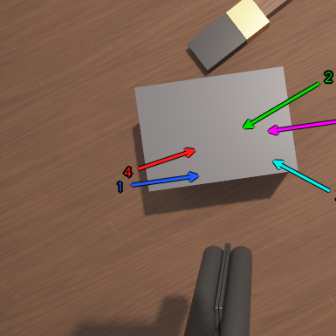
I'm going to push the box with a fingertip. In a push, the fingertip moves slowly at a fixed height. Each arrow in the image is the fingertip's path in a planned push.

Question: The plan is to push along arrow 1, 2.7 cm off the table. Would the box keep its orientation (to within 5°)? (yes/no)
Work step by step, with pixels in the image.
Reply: The push goes from [132, 185] to [196, 175].
In the image, it goes mostly right.
The center of mass is at [221, 134].
The push's line passes below the center of mass.
Pushing right, below the center of mass, turns it counterclockwise.
Answer: no
